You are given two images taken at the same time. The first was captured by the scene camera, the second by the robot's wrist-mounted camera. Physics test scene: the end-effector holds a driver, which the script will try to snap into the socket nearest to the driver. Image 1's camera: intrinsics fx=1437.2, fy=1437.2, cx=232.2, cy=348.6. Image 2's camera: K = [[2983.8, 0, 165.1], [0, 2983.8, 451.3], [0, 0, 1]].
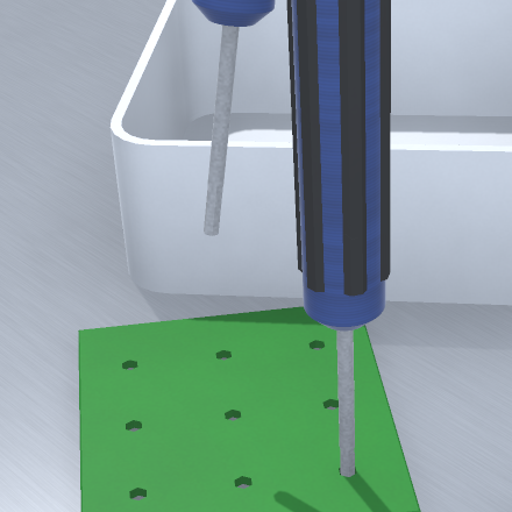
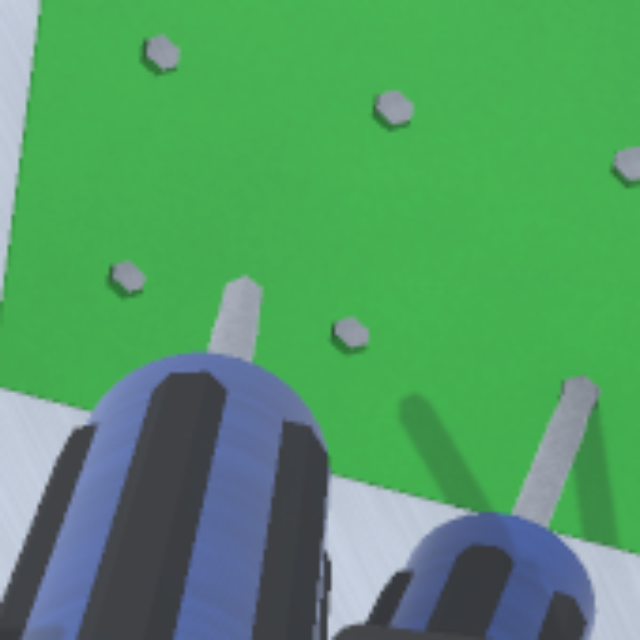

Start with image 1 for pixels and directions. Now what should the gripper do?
Tilt the driver's rear end 10° left and 10° toward the camera, pivoting on its tip. Twist it 4° clockwise, as seen from its rear end. Shift the driver 1 mm right. Then push it straight in.
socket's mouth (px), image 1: (232, 415)
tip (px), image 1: (210, 233)
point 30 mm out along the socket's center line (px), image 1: (223, 295)
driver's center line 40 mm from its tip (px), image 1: (231, 23)
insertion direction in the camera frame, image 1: [0.06, 0.80, 0.59]
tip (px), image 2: (243, 295)
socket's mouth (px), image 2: (392, 110)
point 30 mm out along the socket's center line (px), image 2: (309, 231)
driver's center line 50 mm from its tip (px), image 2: (195, 510)
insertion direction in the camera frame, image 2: [0.28, -0.40, 0.87]
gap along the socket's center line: 44 mm
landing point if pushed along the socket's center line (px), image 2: (376, 107)
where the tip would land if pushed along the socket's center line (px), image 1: (226, 415)
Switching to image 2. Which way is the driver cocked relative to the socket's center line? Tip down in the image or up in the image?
down
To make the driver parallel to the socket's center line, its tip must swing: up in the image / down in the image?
up
